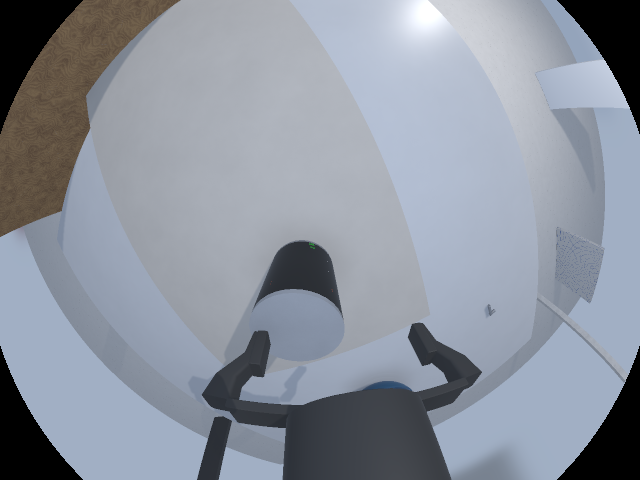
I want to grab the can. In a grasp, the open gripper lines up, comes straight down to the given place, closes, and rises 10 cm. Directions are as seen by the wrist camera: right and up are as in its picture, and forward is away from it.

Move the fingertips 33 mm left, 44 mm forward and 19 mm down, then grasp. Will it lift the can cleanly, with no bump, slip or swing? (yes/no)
no

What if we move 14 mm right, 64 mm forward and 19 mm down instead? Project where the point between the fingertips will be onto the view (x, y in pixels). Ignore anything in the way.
(348, 326)

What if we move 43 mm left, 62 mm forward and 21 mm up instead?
(293, 291)
